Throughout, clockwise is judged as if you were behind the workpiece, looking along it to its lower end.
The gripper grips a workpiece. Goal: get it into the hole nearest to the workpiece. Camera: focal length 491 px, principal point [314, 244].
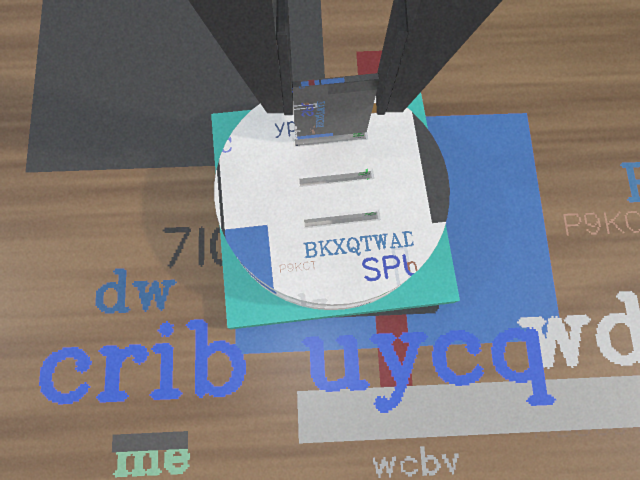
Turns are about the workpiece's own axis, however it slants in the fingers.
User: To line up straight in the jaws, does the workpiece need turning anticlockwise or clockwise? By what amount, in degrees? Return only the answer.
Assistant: 6.0 degrees clockwise
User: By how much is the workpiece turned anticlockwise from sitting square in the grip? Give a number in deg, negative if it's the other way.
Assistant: 6.0
